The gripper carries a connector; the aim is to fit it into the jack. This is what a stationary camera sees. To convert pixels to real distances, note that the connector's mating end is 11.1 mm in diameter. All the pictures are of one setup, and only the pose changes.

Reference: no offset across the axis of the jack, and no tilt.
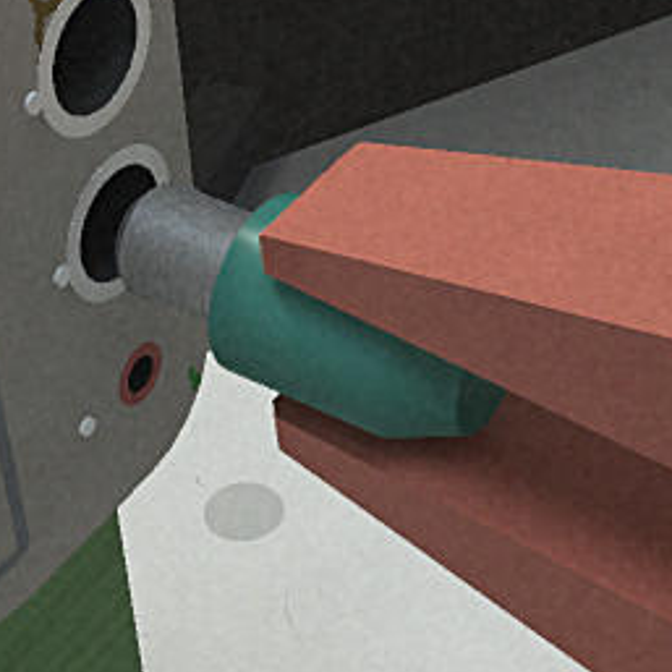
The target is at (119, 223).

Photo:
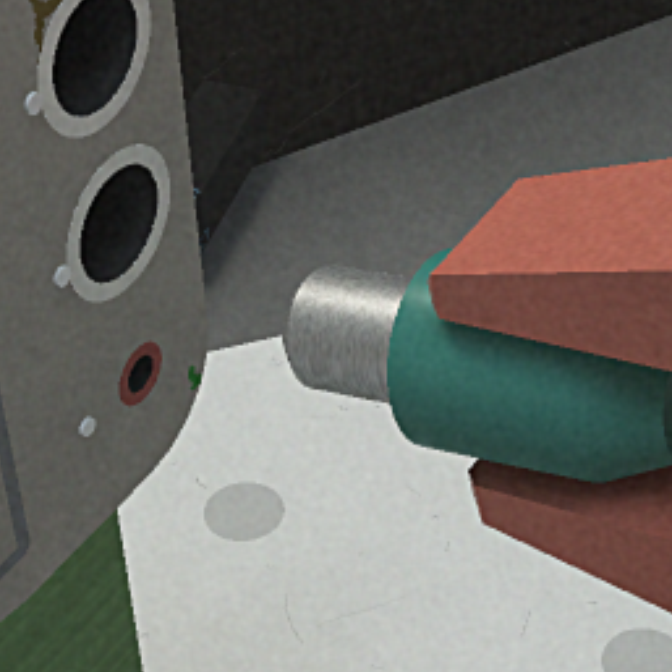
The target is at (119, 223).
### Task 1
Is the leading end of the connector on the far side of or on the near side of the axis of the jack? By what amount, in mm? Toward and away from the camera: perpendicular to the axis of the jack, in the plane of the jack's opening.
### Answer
1.8 mm to the near side

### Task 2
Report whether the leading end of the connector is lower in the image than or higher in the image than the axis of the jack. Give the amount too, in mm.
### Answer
2.0 mm lower

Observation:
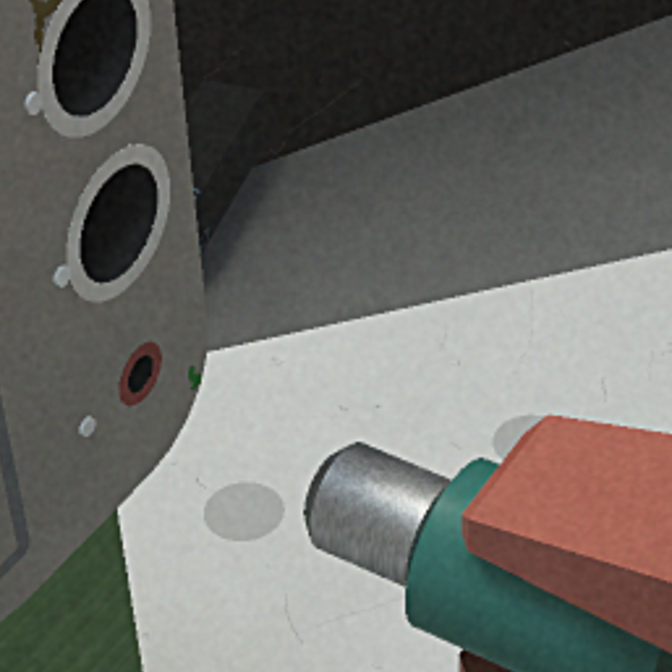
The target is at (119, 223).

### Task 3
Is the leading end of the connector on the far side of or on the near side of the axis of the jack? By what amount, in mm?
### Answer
16.2 mm to the far side

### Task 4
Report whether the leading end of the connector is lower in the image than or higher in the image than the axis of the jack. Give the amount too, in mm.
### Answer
15.6 mm lower

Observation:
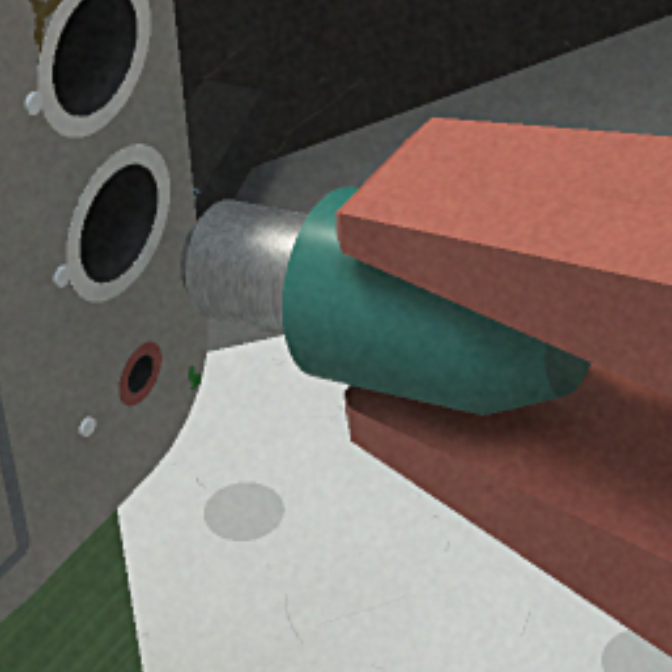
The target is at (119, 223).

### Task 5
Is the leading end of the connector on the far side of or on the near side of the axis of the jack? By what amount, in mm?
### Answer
0.2 mm to the far side

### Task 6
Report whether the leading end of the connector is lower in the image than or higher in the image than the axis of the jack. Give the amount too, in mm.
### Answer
0.2 mm higher

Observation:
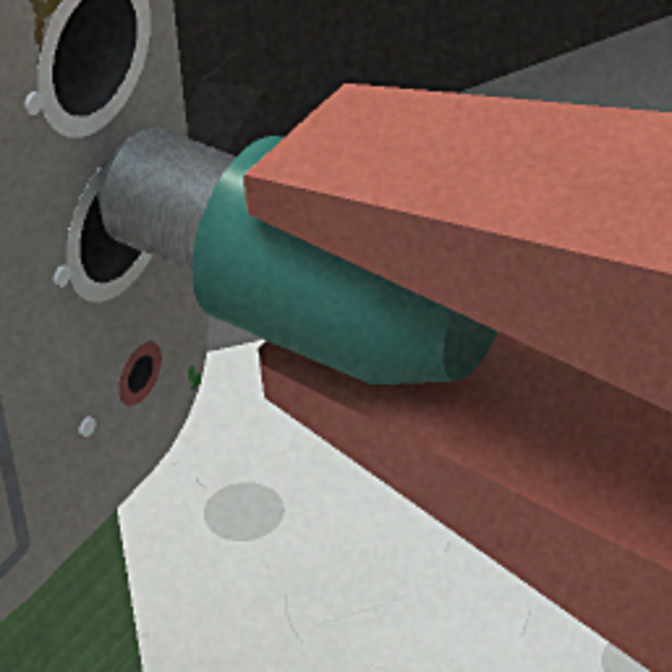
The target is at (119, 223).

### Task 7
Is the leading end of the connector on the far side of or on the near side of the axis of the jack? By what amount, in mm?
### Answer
3.6 mm to the near side

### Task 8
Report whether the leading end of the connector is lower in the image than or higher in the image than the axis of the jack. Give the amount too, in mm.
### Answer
4.1 mm higher

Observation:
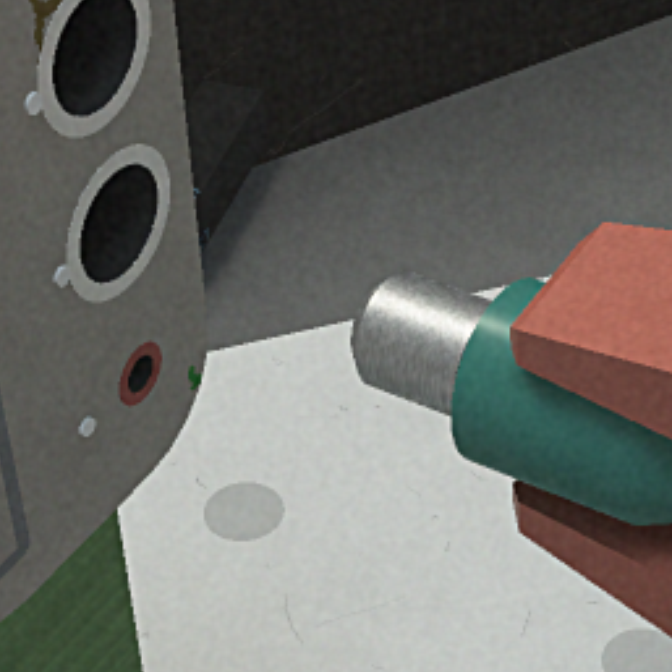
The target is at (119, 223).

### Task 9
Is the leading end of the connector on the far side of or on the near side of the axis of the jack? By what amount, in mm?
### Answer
6.3 mm to the far side

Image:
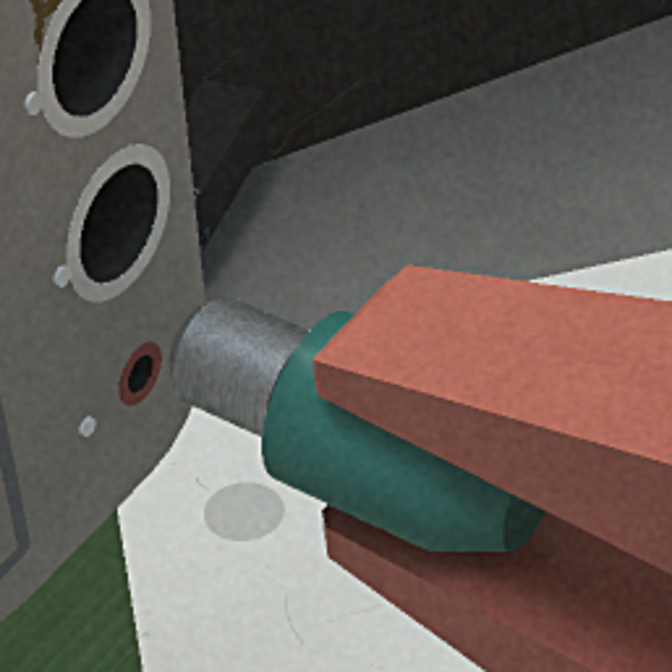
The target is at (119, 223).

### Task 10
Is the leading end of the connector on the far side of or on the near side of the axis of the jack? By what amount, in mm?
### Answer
8.9 mm to the far side

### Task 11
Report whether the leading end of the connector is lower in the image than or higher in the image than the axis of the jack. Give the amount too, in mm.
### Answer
7.8 mm lower
